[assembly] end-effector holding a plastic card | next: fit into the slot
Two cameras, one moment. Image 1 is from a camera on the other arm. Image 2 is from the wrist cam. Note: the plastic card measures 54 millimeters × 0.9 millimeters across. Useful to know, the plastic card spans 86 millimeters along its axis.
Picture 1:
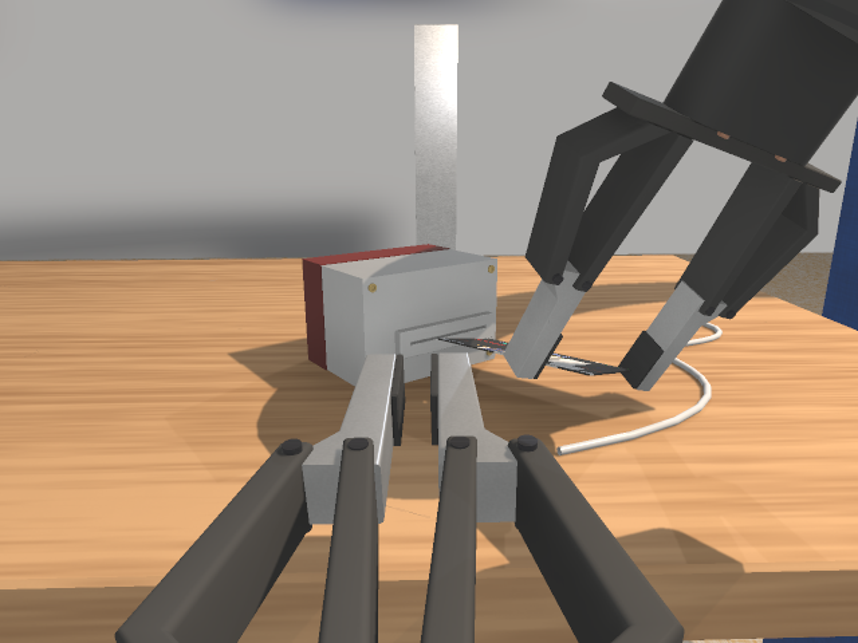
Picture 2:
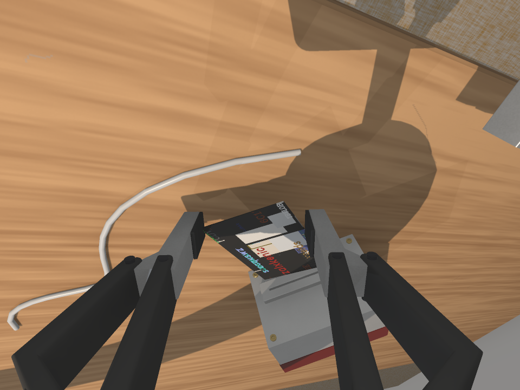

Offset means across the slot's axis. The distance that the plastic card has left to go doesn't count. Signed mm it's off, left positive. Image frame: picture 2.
2.7 mm
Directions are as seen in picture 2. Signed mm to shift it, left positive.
-2.7 mm
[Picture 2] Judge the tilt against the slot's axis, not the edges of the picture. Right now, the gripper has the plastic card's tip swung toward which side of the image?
Right
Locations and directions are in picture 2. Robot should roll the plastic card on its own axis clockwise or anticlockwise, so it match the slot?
anticlockwise
